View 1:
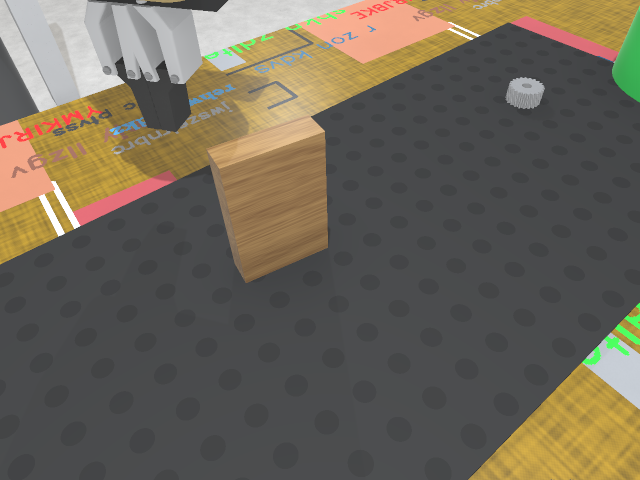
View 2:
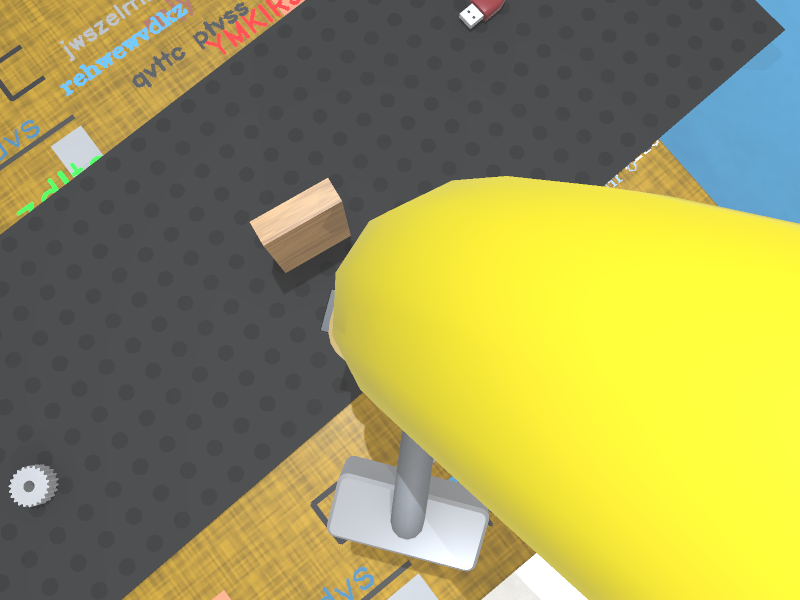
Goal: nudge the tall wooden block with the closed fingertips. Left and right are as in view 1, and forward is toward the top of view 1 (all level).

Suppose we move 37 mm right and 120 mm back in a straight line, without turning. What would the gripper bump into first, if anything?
The tall wooden block
